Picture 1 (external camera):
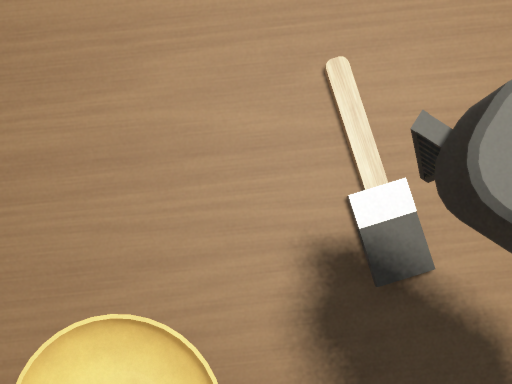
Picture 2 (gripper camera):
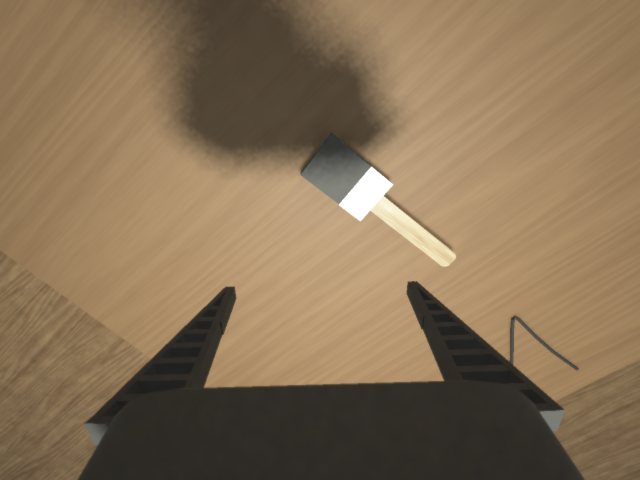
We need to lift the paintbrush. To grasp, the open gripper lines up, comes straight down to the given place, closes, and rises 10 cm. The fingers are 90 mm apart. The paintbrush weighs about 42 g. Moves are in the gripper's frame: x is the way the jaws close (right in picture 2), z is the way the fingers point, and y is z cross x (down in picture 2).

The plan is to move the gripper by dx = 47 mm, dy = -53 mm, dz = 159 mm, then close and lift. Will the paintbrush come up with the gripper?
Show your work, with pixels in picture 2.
Open fingertips: (318, 138) and (421, 135)
Their height above the table: 6 mm
Way in: clear.
The fingers overlap it by 6 mm from their tips.
They meet a corner or a slope.
That's too steep for friction to hold.
Answer: No.
